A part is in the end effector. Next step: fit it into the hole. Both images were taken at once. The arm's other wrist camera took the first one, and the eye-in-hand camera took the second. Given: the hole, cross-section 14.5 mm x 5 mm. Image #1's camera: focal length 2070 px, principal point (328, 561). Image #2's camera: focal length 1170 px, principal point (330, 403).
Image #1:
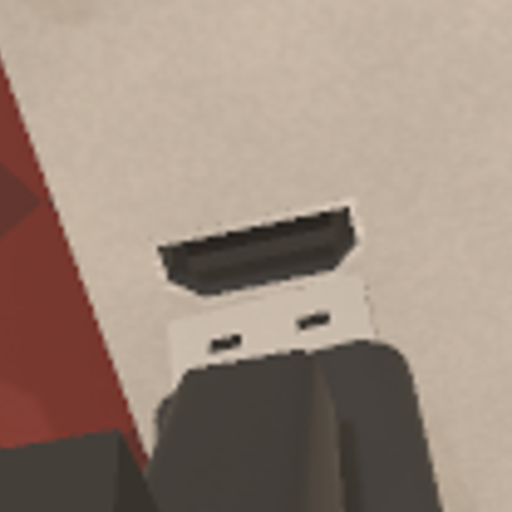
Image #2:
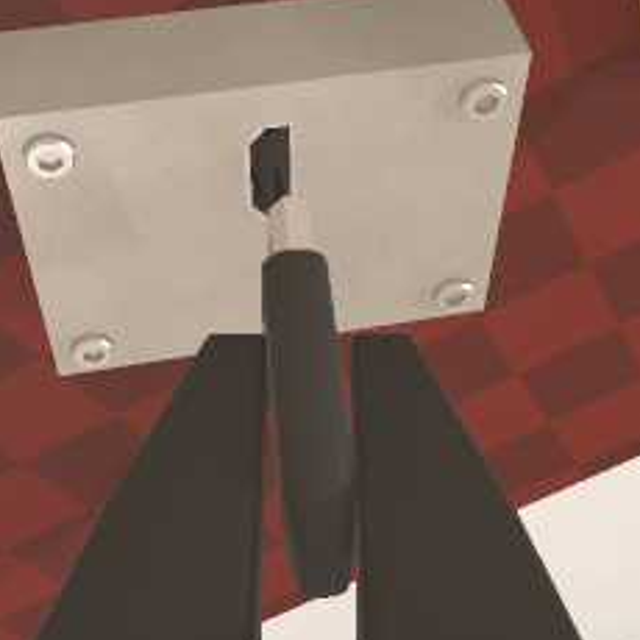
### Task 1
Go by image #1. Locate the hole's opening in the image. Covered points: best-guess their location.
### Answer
(260, 255)
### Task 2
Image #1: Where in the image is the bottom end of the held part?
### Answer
(271, 320)
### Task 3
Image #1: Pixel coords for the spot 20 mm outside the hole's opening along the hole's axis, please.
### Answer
(251, 409)
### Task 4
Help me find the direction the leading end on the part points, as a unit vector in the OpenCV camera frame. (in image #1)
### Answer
[-0.11, -0.69, 0.72]
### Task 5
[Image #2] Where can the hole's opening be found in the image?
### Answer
(270, 173)
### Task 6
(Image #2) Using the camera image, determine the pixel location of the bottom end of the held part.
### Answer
(286, 233)
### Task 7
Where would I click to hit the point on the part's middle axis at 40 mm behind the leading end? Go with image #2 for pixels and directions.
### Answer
(320, 534)
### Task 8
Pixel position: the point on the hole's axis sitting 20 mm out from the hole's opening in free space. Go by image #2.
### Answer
(303, 290)
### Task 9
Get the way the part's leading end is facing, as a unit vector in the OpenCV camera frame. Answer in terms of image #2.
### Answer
[-0.11, -0.85, 0.52]
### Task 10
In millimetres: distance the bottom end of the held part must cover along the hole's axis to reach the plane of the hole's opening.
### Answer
10 mm
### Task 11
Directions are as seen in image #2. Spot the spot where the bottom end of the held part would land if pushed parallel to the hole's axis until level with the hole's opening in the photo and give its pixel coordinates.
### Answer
(272, 180)
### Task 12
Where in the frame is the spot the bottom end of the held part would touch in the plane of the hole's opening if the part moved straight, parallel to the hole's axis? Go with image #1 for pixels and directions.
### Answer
(275, 250)
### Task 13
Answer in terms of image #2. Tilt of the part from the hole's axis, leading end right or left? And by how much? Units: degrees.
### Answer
Right, 7 deg
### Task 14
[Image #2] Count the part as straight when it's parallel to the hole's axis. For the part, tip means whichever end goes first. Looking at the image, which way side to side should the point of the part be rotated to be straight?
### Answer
Left
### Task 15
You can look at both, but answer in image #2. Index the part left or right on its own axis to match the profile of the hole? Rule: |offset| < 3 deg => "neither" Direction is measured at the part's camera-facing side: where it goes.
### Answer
neither
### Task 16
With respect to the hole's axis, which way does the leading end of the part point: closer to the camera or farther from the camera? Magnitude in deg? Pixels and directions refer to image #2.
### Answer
Closer, 4 deg
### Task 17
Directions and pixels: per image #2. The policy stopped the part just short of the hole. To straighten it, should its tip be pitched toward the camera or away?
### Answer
Its tip should be pitched away from the camera.
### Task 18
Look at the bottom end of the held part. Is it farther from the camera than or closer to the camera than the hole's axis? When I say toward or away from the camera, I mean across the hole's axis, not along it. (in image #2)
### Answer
Farther
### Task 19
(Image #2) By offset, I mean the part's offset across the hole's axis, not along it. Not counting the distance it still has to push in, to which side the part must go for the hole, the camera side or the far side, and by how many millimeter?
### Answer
To the camera side, 1 mm.
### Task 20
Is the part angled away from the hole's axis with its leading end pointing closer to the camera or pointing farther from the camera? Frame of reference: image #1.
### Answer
Closer
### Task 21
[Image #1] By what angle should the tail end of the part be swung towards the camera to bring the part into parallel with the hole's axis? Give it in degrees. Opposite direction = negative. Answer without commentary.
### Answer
4
